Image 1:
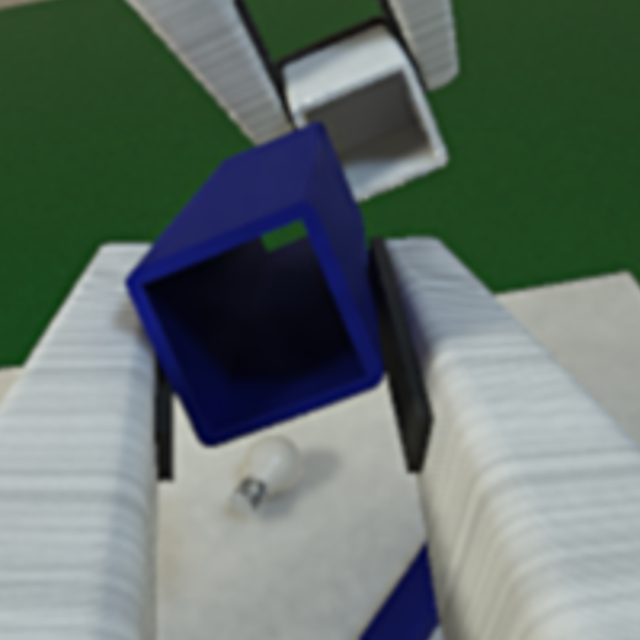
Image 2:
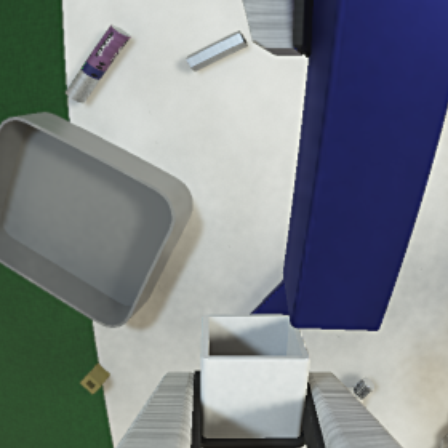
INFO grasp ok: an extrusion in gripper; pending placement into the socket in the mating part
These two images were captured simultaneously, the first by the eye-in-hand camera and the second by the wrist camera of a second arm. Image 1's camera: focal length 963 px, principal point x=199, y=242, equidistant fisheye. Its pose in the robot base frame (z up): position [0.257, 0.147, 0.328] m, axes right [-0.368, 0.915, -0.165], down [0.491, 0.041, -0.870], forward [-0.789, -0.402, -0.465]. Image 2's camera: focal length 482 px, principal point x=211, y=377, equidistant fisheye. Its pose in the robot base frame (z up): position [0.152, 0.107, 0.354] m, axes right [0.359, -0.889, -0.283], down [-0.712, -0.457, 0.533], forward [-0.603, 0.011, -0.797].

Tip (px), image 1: x=292, y=191
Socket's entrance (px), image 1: x=372, y=136
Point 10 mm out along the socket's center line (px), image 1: x=381, y=159
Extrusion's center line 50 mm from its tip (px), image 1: x=275, y=255
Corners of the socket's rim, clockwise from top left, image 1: x=301, y=112, x=402, y=68, x=439, y=159, x=342, y=201
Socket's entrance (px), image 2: x=252, y=334
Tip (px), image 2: x=329, y=298
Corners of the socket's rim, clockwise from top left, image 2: x=208, y=316, x=289, y=316, x=302, y=356, x=208, y=355
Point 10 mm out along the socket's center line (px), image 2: x=254, y=294
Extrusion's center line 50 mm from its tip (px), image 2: x=374, y=79
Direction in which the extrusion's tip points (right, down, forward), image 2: [-0.01, 0.63, 0.78]
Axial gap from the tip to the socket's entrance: 10.0 mm
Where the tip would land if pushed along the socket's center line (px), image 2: x=325, y=337
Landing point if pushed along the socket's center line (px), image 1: x=286, y=167

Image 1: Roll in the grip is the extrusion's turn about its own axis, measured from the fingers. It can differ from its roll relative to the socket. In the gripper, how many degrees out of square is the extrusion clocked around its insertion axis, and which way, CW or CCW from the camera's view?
23° CCW

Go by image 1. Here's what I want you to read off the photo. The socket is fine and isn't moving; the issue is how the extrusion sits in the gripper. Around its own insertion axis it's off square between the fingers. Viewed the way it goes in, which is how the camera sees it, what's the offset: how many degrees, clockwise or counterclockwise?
23 degrees counterclockwise

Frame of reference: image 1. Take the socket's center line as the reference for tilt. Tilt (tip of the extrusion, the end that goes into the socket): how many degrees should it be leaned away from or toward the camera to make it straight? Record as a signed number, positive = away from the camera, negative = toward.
-19°

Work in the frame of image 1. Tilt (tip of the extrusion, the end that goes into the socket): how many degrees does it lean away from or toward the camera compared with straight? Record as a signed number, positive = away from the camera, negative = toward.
19°

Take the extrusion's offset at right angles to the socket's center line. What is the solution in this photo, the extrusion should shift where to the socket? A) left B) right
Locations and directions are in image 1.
B

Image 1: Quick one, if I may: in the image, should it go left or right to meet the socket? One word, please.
right

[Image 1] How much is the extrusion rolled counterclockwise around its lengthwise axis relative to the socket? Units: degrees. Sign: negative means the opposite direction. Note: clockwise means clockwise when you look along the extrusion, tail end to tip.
-1
